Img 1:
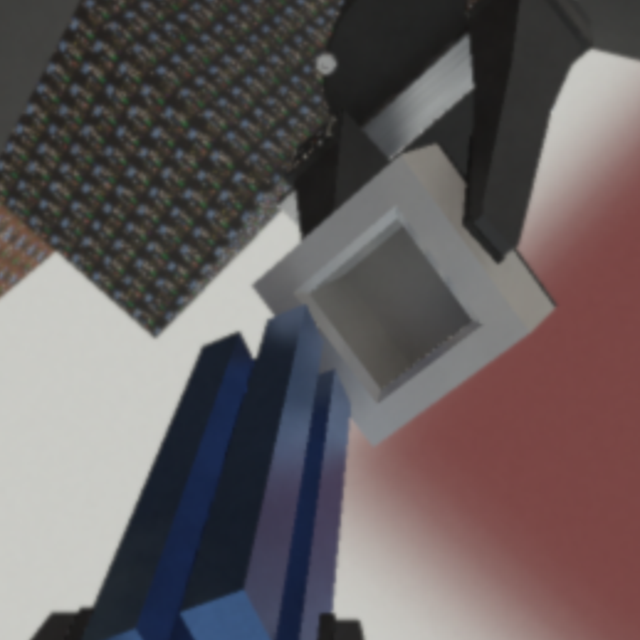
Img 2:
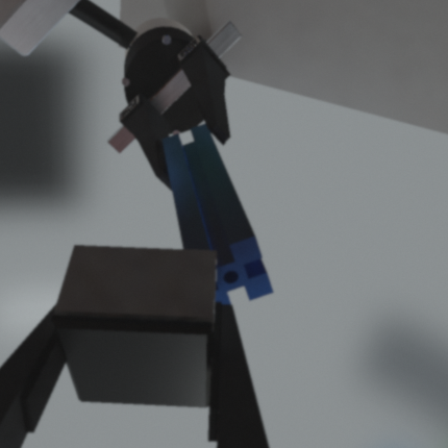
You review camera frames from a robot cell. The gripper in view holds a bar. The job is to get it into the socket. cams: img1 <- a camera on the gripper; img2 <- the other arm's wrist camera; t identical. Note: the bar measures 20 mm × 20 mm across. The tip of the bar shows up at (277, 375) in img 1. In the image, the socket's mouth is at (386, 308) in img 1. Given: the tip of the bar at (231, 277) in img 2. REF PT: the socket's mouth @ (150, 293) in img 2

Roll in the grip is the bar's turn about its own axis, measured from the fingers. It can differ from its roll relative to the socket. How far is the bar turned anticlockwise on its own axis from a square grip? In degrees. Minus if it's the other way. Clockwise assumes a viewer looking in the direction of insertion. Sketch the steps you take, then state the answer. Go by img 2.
Across its tip, its midline runs from (197, 289) to (265, 265)
Square in the fingers, that would run from (204, 298) to (258, 254)
So it's rolled about 24° anticlockwise
So: 24
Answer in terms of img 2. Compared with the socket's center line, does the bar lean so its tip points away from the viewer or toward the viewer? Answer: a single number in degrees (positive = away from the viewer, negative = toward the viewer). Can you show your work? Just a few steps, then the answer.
Tip at (231, 277)
50 mm back along its center line: (207, 201)
If it were straight, that would be at (233, 167)
The difference has a component of 31.4 px away from the viewer
At about 2.27 px/mm, that's 31.4 / 2.27 = 13.8 mm
Its tail end leans asin(13.8 / 50) = 16° that way, so its tip points toward the viewer
So: -16
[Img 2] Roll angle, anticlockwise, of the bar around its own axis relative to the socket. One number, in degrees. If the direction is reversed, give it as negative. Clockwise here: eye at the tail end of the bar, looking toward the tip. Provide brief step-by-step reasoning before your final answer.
Across its tip, its midline runs from (197, 289) to (265, 265)
Matched to the socket, that would run from (195, 279) to (266, 274)
So it's rolled about 18° clockwise
So: -18
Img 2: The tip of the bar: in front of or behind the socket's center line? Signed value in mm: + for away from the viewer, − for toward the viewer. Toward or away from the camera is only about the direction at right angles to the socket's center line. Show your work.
Img 2: tip at (231, 277), socket at (150, 293)
Img 1: tip at (277, 375), socket at (386, 308)
Let g be the gap along the axis, d the offset away from img 2's camera, and s the offset to the right in img 2
s ≈ 21.8 mm
In img 2 it looks 7.8 mm out along the axis: 0.78 g - 0.63 d + 0.06 s = 7.8
In img 1 it looks -0.1 mm across the axis (down is positive): 0.98 d + 0.18 s = -0.1
Solving: g = 5.0 mm, d = -4.1 mm
So: -4.1
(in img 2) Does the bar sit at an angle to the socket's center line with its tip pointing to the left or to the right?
right
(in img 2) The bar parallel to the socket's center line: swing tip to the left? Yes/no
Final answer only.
yes
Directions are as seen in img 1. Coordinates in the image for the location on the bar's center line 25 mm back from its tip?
(264, 429)
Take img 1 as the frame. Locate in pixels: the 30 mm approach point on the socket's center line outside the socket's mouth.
(324, 347)
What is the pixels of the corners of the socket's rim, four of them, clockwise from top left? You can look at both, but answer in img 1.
(305, 294), (394, 219), (470, 322), (378, 392)
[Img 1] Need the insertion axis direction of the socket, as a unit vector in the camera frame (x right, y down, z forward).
[0.32, -0.38, 0.87]
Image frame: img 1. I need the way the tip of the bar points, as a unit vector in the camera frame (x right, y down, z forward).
[0.02, -0.48, 0.88]
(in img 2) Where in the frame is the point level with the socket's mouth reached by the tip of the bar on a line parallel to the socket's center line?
(230, 291)
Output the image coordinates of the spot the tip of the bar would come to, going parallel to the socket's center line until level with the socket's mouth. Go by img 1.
(288, 368)
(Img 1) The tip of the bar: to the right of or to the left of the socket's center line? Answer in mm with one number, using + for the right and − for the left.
-18.6
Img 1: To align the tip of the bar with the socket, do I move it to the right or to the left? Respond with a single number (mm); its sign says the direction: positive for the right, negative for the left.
18.6
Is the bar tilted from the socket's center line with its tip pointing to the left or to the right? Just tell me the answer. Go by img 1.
left
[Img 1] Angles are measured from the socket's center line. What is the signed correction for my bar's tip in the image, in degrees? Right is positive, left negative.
18°
